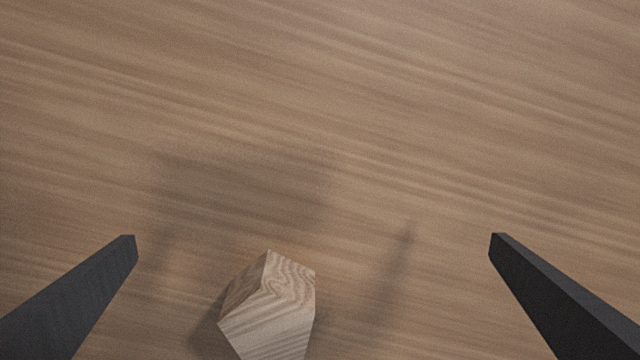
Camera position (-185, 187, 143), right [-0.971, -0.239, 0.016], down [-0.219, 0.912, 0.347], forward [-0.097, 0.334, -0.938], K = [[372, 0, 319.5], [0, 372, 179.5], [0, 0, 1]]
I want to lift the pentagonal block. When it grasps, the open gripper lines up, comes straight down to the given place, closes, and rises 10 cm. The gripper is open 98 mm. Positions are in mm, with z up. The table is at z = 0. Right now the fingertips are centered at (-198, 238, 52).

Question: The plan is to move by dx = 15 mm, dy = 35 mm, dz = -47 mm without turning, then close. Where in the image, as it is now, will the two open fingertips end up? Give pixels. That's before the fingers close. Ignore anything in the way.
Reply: (145, 252) and (376, 251)

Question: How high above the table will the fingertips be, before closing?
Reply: 5 mm

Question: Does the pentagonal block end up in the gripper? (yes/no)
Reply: no
